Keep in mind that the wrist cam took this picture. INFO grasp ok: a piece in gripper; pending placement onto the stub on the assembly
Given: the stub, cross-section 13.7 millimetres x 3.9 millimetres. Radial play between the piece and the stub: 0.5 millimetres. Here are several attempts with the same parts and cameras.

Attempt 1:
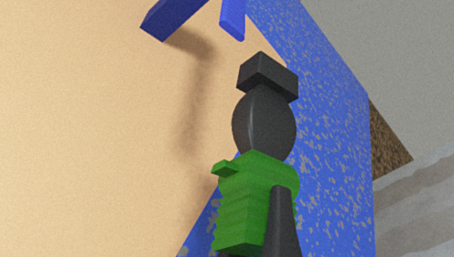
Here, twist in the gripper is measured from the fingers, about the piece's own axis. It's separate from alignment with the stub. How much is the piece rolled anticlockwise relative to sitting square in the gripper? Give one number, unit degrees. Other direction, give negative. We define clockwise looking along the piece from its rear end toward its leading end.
0

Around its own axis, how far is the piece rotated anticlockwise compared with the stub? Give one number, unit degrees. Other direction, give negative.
5

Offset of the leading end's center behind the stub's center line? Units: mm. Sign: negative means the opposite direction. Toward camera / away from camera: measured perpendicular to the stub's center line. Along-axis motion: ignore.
20
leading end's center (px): (269, 71)

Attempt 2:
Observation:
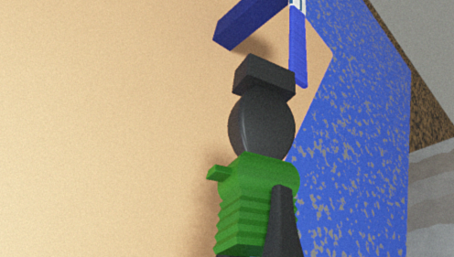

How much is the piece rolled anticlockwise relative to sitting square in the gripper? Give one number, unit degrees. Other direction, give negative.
12

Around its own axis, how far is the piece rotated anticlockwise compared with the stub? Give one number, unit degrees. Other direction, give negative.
12

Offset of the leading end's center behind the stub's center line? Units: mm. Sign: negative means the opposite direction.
-16
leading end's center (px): (265, 71)

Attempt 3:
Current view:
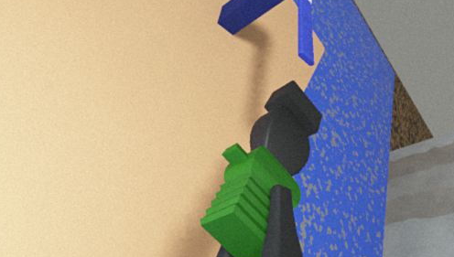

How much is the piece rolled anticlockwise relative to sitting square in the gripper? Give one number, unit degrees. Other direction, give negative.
-1

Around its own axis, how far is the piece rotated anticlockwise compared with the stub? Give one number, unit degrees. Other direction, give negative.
3

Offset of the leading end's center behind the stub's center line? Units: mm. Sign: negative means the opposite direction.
-2
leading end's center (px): (297, 104)
